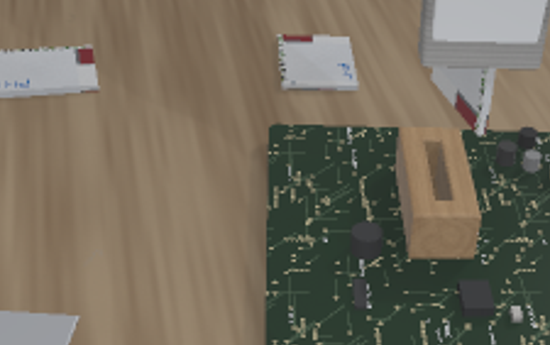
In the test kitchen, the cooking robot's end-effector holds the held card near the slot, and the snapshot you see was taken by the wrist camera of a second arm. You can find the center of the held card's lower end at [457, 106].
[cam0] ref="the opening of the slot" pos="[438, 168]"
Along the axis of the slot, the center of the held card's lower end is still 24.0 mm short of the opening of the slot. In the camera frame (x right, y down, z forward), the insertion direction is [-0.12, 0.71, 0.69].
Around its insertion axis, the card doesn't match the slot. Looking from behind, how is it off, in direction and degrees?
Counter-clockwise by 19°
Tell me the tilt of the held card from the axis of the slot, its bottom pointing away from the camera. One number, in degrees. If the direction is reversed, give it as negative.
+2
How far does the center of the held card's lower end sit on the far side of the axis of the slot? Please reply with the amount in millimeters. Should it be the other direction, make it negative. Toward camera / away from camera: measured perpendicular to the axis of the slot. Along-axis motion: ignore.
-8.7
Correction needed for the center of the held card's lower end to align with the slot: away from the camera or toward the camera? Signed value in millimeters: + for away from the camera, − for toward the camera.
+8.7
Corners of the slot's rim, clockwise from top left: [424, 139], [440, 139], [453, 199], [435, 199]
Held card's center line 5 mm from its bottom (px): [460, 88]
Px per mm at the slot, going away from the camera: 2.2
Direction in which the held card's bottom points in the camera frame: [-0.11, 0.69, 0.72]
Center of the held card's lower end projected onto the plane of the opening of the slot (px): [446, 189]
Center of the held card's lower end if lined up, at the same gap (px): [448, 86]
